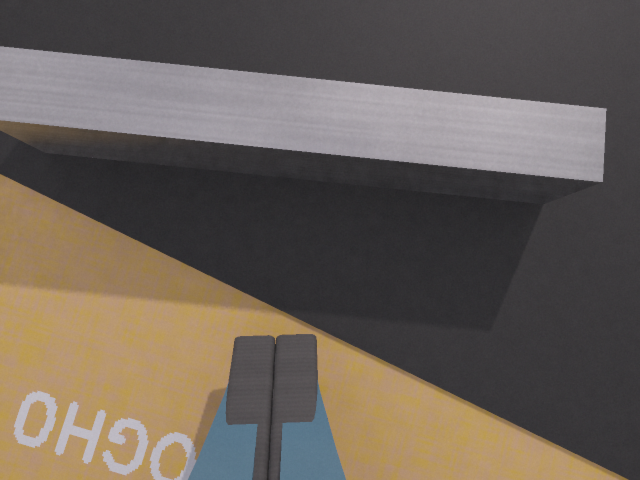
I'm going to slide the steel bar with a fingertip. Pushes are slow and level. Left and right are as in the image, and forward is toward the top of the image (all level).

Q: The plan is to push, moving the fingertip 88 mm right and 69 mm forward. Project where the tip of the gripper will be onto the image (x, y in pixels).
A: (617, 80)

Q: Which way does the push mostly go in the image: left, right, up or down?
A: right

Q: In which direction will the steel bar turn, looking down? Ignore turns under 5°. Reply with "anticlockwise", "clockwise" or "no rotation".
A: anticlockwise
